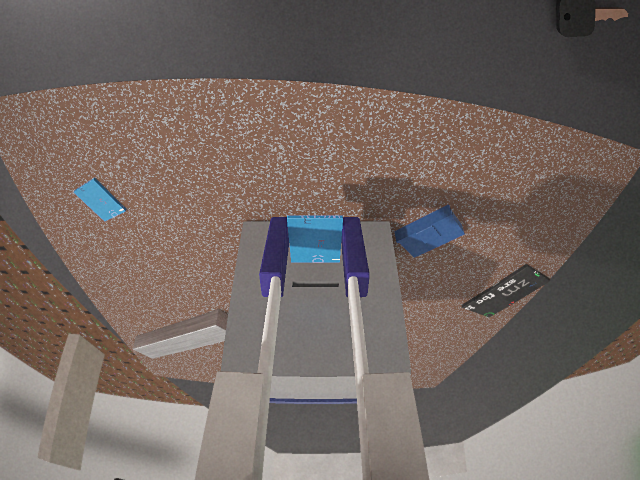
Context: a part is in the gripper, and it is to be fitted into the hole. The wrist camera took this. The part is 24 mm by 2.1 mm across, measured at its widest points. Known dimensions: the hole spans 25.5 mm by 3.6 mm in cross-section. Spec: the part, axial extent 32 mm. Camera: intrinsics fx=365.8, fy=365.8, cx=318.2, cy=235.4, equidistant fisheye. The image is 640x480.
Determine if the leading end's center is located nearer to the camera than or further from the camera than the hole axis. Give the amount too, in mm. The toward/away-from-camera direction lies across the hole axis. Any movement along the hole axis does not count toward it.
Further, 0.3 mm
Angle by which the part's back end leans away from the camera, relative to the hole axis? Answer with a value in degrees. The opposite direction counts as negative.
0
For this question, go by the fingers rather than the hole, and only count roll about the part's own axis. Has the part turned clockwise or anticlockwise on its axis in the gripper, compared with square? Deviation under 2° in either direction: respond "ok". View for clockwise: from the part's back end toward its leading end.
ok
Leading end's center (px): (315, 260)
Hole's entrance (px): (315, 284)
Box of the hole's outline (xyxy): [292, 281, 339, 287]
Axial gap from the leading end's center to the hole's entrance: 21.3 mm
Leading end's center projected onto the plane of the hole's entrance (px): (315, 283)
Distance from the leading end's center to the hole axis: 0.3 mm
